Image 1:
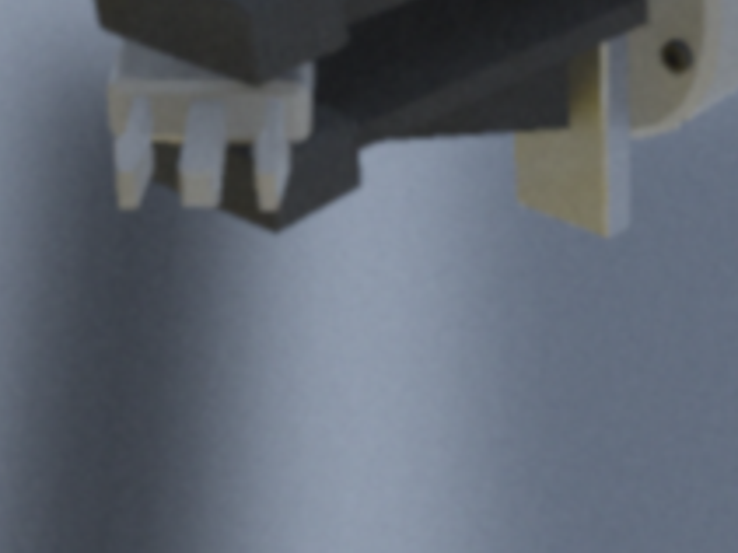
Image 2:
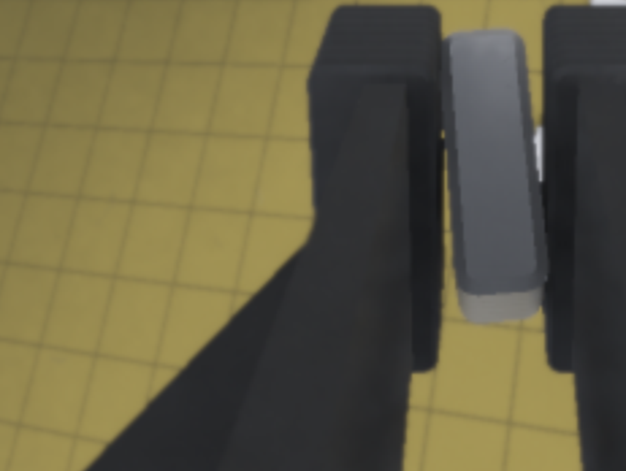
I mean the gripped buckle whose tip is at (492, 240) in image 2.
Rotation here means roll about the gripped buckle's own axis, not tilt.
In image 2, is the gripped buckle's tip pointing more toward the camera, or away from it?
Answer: Away
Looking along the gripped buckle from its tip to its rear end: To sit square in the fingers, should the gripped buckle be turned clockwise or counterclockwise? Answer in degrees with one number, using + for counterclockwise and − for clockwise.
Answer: 5
